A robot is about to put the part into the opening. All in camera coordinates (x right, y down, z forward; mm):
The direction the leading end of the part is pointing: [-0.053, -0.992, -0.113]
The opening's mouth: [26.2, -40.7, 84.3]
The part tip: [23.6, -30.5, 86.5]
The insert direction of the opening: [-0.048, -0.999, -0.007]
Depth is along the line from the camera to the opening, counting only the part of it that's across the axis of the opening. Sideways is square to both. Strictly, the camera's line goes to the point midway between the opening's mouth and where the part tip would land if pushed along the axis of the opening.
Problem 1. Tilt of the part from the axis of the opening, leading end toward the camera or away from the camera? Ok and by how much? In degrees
Toward, 6°
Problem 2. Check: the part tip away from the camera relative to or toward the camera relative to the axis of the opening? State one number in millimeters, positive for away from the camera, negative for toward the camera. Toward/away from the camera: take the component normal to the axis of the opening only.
+1.2
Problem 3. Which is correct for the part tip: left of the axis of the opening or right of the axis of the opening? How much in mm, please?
Left, 3.7 mm
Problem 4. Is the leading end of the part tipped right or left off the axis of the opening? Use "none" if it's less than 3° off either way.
none
